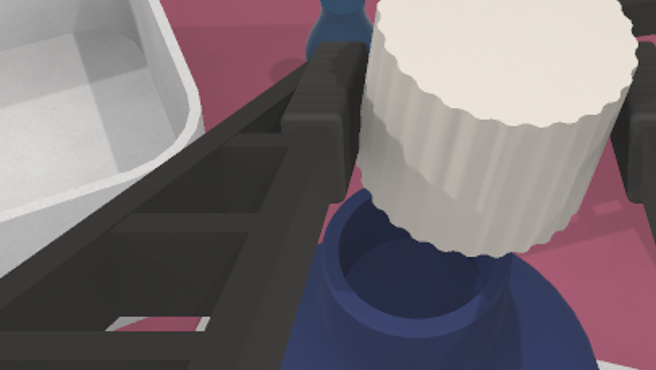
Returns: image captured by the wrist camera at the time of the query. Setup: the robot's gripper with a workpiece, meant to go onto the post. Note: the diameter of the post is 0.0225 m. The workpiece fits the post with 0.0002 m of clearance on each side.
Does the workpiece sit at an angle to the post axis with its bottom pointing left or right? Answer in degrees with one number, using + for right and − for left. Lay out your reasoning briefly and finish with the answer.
Bottom at (472, 156)
20 mm back along its center line: (507, 33)
If it were straight, that would be at (487, 30)
The difference has a component of 20.0 px right
At about 9.77 px/mm, that's 20.0 / 9.77 = 2.0 mm
Its rear end leans asin(2.0 / 20) = 6° that way, so its bottom points left
Answer: -6
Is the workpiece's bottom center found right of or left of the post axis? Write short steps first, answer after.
Bottom at (472, 156), post at (417, 247)
Gap along the axis ≈ 10.1 mm
Pushed straight on, it lands at (466, 209)
Its miss has a component of 44.6 px right
Scale that way ≈ 8.34 px/mm
Offset = 44.6 / 8.34 = 5.3 mm
Answer: Right
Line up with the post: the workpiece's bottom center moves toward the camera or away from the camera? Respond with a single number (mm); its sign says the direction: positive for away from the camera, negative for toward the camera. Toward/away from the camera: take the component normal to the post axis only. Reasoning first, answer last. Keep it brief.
Bottom at (472, 156), post at (417, 247)
Gap along the axis ≈ 10.1 mm
Pushed straight on, it lands at (466, 209)
Its miss has a component of 42.5 px away from the camera
Scale that way ≈ 6.98 px/mm
Offset = 42.5 / 6.98 = 6.1 mm
Answer: -6.1
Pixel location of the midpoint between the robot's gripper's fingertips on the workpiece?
(486, 78)
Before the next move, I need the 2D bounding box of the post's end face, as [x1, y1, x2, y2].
[324, 175, 508, 331]
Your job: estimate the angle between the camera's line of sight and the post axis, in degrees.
34°
